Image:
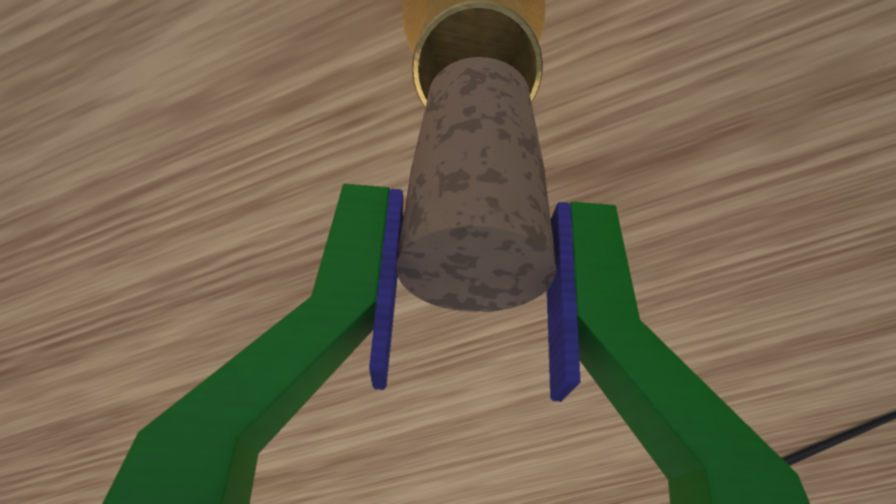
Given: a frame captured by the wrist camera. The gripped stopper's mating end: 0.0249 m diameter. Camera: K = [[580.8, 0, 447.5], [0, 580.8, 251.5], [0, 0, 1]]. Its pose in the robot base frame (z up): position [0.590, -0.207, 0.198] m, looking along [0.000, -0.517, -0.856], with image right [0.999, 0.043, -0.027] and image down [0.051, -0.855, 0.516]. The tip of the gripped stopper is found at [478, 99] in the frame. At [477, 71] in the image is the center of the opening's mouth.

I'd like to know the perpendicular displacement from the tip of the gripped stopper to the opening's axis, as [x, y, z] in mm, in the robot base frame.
[-0.5, 4.1, 0.0]
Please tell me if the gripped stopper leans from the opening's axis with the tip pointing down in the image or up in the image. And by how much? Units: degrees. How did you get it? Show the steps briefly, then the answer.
Tip at [478, 99]
30 mm back along its center line: [476, 213]
If it were straight, that would be at [482, 153]
The difference has a component of 67.0 px down in the image
At about 5.38 px/mm, that's 67.0 / 5.38 = 12.5 mm
Its rear end leans asin(12.5 / 30) = 25° that way, so its tip points up in the image
Final answer: Up, 25 degrees
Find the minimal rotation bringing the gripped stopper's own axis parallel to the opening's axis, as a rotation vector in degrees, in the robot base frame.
[-25, 0, 0]
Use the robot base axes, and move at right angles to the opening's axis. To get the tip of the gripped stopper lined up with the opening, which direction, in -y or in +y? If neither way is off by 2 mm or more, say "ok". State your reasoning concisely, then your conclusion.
Move right ≈ -0.3 mm, along [1.00, 0.04, 0.00]
Move down in the image ≈ -4.1 mm, along [0.04, -1.00, 0.00]
y: -0.3 × 0.04 + -4.1 × -1.0 = 4.1 mm
Final answer: +y
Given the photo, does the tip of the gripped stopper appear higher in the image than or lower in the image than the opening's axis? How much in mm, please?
Lower, 4.1 mm
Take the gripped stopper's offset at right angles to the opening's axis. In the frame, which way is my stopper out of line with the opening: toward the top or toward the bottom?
bottom
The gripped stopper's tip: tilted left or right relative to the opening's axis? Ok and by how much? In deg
Right, 1 degree
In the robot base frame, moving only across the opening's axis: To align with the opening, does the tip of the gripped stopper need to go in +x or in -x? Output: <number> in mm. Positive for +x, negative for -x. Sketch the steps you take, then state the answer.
Move right ≈ -0.3 mm, along [1.00, 0.04, 0.00]
Move down in the image ≈ -4.1 mm, along [0.04, -1.00, 0.00]
x: -0.3 × 1.0 + -4.1 × 0.04 = -0.5 mm
Final answer: -0.5
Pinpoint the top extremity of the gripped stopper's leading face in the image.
[480, 57]
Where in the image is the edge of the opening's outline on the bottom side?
[475, 128]
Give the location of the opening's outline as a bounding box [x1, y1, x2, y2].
[418, 8, 536, 128]
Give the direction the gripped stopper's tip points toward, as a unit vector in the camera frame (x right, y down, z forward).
[0.04, -0.82, 0.56]
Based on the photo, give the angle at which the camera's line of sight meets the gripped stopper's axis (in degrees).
41 degrees
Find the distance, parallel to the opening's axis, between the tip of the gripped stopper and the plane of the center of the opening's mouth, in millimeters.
Can't tell exactly from nearly end-on: about 4 to 18 mm. A look from the side would help.
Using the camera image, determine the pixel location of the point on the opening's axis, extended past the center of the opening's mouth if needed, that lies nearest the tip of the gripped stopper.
[477, 79]
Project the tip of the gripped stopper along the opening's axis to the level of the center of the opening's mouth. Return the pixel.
[478, 90]
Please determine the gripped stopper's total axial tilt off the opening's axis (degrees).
25 degrees
